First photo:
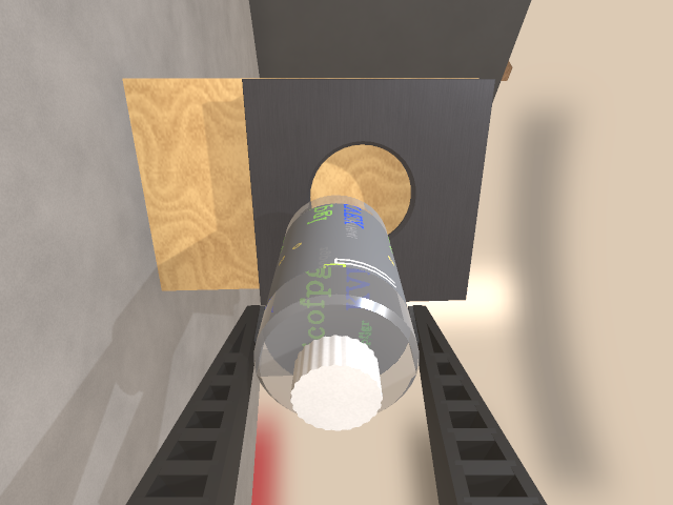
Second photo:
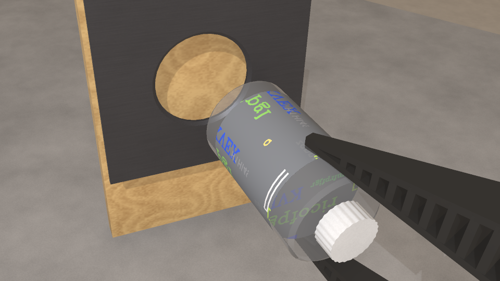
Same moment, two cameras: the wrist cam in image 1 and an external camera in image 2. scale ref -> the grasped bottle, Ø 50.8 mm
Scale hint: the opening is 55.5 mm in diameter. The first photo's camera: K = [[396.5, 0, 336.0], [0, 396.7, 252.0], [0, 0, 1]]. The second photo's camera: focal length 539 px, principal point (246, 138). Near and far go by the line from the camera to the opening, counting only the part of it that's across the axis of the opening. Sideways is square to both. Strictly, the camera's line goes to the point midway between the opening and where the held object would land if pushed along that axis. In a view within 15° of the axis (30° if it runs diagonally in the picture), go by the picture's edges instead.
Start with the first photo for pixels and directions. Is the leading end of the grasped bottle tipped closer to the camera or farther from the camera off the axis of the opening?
Closer

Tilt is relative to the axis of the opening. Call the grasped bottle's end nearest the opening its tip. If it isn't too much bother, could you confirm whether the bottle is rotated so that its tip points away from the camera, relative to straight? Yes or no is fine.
No

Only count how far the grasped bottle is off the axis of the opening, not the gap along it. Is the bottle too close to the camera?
No.

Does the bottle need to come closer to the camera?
Yes.

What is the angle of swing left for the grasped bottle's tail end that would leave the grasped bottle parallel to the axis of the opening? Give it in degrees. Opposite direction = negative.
-4

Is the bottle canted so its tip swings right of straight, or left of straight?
Right

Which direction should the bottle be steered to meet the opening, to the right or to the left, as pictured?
It should be steered to the right.

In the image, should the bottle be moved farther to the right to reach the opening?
Yes
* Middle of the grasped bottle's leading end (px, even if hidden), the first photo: (336, 242)
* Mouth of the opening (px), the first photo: (361, 197)
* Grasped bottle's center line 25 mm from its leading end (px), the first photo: (336, 266)
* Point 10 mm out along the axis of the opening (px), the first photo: (363, 202)
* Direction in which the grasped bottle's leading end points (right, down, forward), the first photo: [0.00, -0.46, 0.89]
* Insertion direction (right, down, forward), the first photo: [-0.05, -0.37, 0.93]
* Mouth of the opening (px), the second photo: (203, 81)
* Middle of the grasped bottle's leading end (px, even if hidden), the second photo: (246, 119)
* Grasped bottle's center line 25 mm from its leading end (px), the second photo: (268, 144)
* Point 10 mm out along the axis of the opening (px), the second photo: (209, 89)
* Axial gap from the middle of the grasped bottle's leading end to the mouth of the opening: 23.9 mm
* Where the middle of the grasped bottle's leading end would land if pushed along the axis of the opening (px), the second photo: (230, 98)
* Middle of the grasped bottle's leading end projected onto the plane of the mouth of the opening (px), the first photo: (334, 227)

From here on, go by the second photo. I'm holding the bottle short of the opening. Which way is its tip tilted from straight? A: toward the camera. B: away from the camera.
A

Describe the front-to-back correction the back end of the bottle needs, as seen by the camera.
Leaning toward the camera
